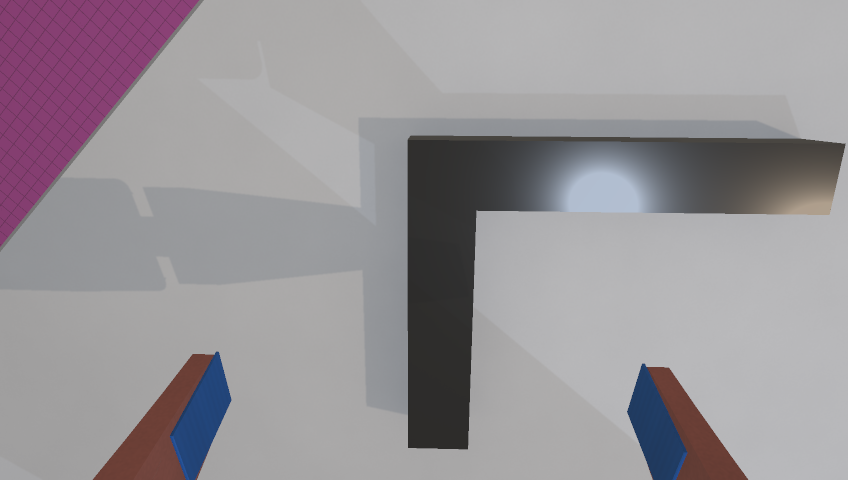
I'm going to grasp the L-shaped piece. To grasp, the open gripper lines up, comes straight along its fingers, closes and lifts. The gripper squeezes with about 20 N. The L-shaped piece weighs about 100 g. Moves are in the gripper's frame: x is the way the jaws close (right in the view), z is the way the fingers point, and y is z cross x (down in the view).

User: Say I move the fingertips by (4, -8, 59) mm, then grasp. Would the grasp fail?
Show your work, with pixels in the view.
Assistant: Open fingertips: (293, 235) and (595, 242)
Their height above the table: 17 mm
Way in: clear.
The fingers overlap it by 6 mm from their tips.
Width at the pads: 22 mm
Once gripped, the pads press on it head-on.
Weight: about 100 g
Center of mass: (537, 238)
The pads can hold that.
Answer: No.

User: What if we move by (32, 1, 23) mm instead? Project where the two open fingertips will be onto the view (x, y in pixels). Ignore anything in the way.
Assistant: (361, 324) and (718, 334)

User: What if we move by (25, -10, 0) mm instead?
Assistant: (317, 350) and (745, 362)

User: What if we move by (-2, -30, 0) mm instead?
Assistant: (189, 280) and (652, 292)

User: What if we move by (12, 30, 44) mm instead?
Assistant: (318, 346) and (608, 354)

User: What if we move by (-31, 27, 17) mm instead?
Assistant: (166, 395) and (498, 405)

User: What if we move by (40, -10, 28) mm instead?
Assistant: (387, 285) and (747, 294)

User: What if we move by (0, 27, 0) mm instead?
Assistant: (243, 443) and (613, 455)

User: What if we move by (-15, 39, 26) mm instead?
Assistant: (230, 401) and (537, 411)
